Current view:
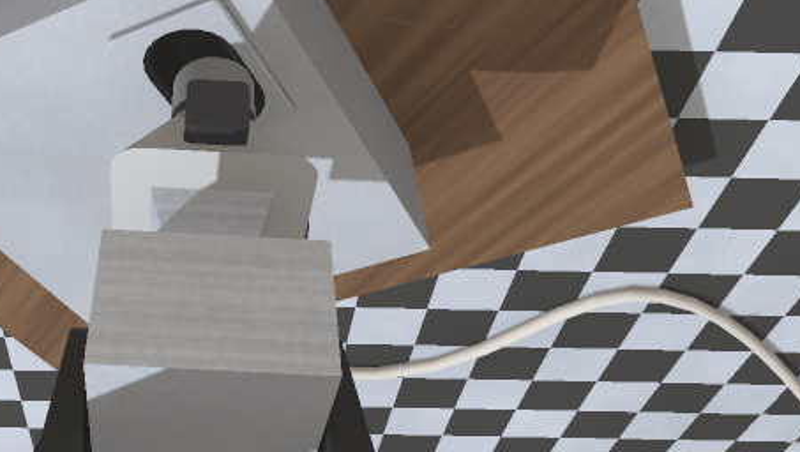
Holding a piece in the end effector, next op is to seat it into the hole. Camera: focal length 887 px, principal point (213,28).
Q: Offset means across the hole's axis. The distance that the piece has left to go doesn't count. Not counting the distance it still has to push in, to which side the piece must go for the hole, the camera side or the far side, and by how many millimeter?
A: To the camera side, 2 mm.
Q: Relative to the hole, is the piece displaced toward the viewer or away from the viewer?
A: Away from the viewer
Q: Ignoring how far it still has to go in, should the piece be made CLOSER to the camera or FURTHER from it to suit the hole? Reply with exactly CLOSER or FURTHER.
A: CLOSER
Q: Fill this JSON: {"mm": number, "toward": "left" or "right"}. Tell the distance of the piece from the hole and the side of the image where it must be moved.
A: {"mm": 1, "toward": "left"}
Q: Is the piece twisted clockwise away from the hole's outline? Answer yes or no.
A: Yes
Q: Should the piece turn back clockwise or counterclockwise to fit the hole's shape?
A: counterclockwise
